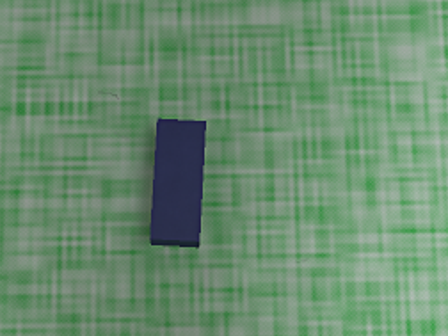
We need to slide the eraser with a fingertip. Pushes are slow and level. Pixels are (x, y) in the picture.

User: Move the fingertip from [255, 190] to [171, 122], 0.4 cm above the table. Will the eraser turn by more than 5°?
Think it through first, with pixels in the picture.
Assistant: In the picture, it goes mostly left.
The center of mass is at [178, 183].
The push's line passes above the center of mass.
Pushing left, above the center of mass, turns it counterclockwise.
Answer: Yes.
